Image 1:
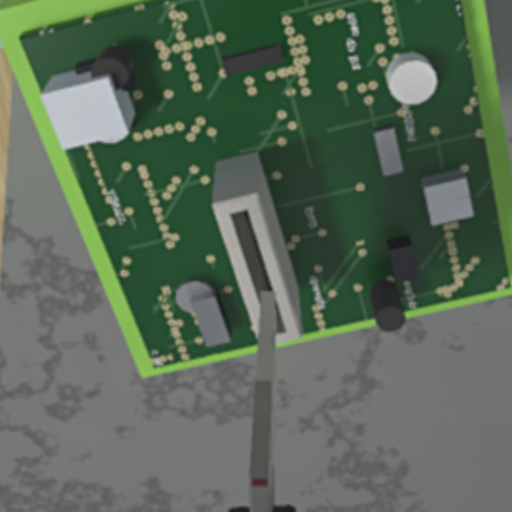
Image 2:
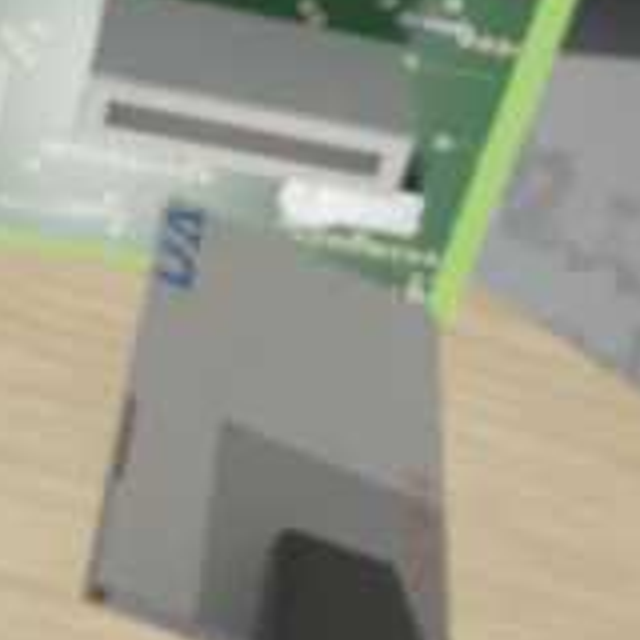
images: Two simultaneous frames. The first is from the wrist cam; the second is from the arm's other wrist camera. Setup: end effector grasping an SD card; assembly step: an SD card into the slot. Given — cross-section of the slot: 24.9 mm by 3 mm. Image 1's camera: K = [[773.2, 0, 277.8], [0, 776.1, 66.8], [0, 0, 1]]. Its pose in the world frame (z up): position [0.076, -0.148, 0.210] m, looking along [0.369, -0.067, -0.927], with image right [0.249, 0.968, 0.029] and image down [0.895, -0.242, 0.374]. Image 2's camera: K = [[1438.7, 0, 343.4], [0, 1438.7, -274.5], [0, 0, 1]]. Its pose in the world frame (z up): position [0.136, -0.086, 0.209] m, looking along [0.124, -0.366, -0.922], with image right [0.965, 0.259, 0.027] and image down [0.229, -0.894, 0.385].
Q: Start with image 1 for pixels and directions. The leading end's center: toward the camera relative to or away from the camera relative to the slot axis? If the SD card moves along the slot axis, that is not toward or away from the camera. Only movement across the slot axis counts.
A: away

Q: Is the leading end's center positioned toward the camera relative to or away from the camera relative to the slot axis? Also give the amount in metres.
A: 0.0050 m away

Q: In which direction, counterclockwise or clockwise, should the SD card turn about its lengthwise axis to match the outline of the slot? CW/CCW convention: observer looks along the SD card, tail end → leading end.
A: counterclockwise

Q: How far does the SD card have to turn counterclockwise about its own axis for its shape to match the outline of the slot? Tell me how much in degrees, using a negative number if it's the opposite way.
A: 14

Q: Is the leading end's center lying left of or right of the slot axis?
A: right

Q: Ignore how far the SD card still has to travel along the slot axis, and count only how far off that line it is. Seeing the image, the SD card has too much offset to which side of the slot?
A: The right

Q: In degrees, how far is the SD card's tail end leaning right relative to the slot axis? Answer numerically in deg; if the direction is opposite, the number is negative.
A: -3

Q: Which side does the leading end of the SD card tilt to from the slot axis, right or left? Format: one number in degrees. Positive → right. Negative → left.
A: 3

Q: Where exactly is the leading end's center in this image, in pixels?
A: [269, 358]

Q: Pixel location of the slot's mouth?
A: [259, 275]

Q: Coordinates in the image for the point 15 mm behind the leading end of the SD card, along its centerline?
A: [265, 438]

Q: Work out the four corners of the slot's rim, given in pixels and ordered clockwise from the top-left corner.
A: [229, 213], [247, 209], [286, 332], [269, 336]

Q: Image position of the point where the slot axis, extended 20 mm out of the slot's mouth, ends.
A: [259, 365]

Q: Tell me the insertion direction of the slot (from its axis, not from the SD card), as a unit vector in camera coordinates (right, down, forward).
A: [-0.03, -0.37, 0.93]

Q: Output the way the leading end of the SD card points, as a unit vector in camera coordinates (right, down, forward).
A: [0.02, -0.34, 0.94]

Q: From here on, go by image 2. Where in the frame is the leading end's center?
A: [301, 260]

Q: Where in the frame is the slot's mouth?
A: [244, 140]

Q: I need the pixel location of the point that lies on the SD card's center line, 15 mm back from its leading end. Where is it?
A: [289, 420]

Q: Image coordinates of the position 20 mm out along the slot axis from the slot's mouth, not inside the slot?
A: [234, 313]

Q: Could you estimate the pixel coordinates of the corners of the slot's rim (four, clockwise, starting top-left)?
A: [108, 98], [385, 153], [376, 179], [101, 125]

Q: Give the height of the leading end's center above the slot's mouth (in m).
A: 0.0134

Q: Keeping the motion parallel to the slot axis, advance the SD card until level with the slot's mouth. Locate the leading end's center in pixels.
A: [301, 150]

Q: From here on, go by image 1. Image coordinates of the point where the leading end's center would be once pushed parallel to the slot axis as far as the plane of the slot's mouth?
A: [267, 299]

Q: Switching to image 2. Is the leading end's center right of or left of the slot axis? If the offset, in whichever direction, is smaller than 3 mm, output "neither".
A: right

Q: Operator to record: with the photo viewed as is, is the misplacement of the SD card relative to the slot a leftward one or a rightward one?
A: Rightward
